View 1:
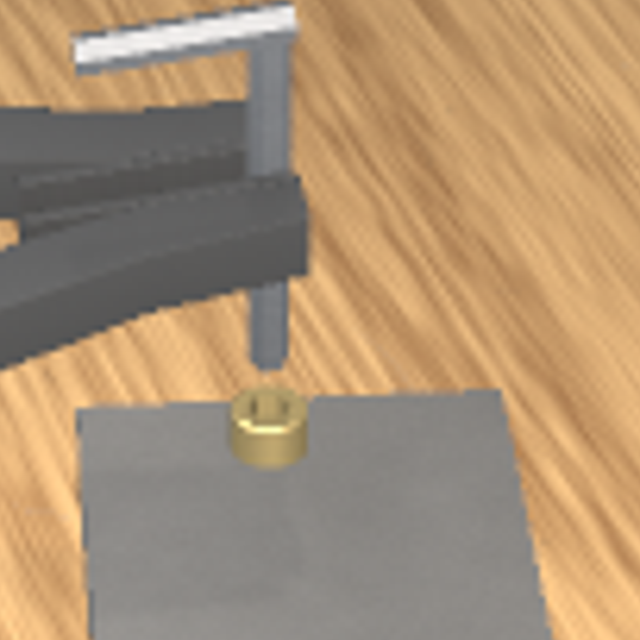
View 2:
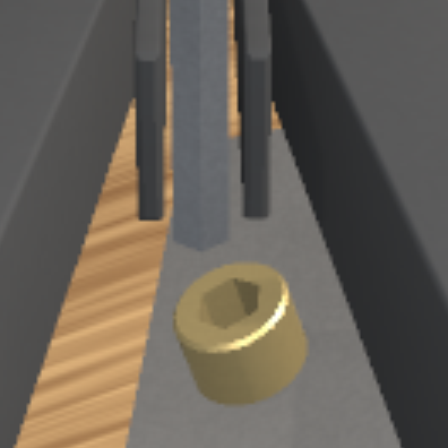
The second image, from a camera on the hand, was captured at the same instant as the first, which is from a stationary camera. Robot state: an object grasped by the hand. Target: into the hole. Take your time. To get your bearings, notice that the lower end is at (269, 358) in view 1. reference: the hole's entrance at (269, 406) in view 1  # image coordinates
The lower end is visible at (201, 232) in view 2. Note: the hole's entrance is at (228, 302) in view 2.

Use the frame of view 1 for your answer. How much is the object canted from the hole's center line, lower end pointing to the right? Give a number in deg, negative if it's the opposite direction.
0
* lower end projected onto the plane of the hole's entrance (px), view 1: (268, 406)
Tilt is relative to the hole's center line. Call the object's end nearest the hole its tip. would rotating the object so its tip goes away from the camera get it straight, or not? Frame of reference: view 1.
no
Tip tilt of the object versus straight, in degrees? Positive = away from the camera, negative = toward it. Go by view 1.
+17°
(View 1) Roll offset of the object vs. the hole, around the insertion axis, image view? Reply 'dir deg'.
ccw 7
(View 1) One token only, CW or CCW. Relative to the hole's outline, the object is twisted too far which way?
CCW
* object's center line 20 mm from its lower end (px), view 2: (199, 51)
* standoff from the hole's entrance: 8.5 mm
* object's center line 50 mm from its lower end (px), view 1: (270, 135)
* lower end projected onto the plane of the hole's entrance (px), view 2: (228, 303)
